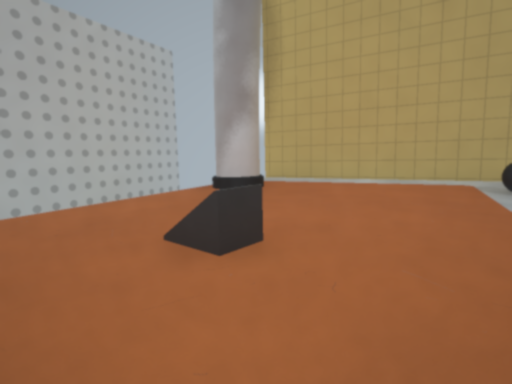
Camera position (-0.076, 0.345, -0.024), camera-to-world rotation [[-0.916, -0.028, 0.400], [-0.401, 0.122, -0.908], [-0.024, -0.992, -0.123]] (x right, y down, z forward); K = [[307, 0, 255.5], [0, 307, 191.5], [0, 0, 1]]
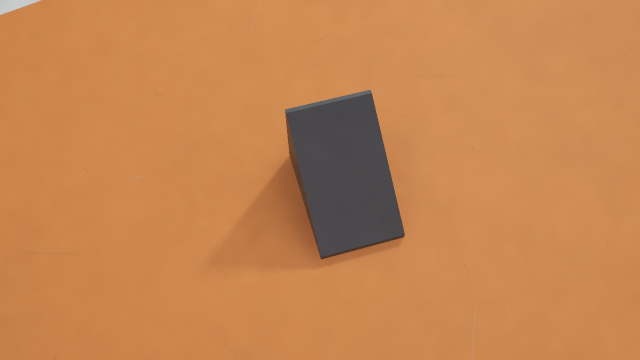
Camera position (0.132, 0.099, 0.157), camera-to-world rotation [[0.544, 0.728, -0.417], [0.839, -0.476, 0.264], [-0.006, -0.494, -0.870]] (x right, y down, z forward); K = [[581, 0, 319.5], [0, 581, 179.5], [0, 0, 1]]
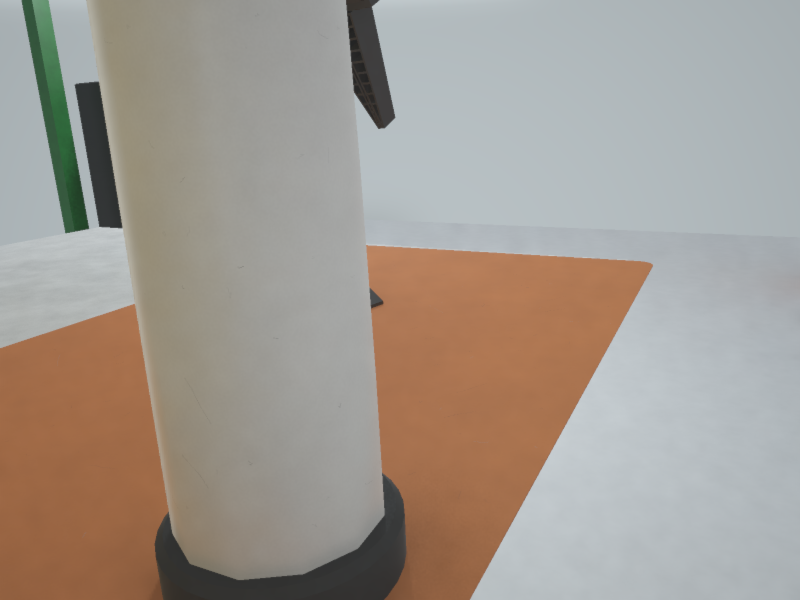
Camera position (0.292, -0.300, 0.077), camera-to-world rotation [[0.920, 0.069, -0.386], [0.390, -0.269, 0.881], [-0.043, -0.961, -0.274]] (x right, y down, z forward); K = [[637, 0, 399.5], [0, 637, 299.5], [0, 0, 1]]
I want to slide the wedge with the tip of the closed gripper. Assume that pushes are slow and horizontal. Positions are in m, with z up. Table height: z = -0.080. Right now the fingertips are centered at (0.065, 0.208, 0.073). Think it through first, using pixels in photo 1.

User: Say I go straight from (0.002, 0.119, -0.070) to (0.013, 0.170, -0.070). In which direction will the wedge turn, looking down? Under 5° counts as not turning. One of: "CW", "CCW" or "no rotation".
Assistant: Center of mass: (220, 222)
Path: (281, 212) to (240, 225)
Looking along the push, its line passes 0.008 m left of the center of mass.
Pushing on the left turns it clockwise.
Answer: CW
